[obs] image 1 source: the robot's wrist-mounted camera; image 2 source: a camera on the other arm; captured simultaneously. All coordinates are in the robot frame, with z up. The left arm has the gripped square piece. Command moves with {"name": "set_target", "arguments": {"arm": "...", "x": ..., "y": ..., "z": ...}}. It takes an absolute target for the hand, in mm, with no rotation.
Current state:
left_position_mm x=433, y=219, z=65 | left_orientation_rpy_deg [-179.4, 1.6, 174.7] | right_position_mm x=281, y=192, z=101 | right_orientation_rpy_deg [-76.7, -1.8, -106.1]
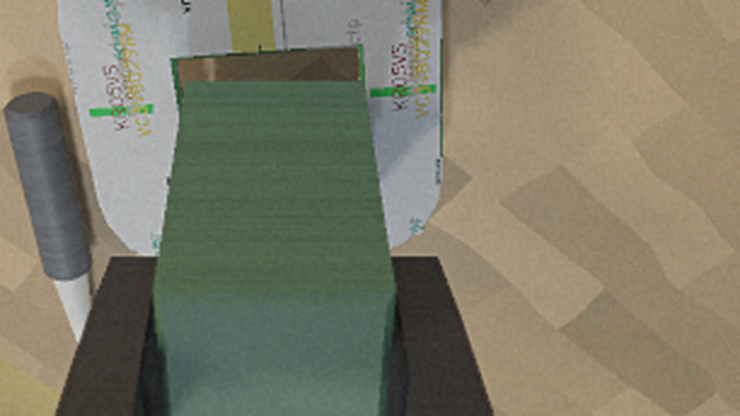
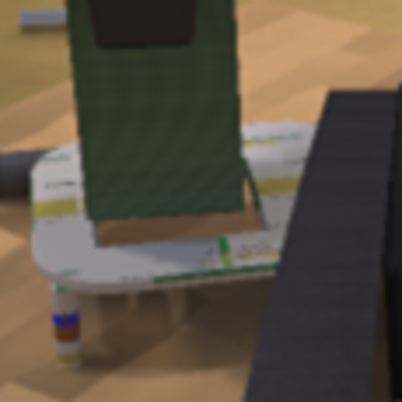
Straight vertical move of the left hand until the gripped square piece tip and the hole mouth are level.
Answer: {"name": "set_target", "arguments": {"arm": "left", "x": 433, "y": 219, "z": 61}}
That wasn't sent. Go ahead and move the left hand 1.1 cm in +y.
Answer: {"name": "set_target", "arguments": {"arm": "left", "x": 433, "y": 230, "z": 65}}
